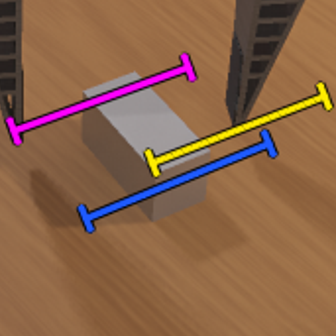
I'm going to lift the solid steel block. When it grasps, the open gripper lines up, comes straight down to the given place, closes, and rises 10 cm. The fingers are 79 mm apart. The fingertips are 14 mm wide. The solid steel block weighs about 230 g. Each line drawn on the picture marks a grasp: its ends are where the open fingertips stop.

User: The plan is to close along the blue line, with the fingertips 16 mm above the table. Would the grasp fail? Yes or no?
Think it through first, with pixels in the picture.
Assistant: Open fingertips: [86, 218] and [268, 143]
Way in: clear.
The fingers overlap it by 9 mm from their tips.
Width at the pads: 22 mm
Once gripped, the pads press on it head-on.
Weight: about 230 g
Center of mass: [143, 145], 23 mm horizontally from the middle of where it's gripped
The pads can hold that.
Answer: No
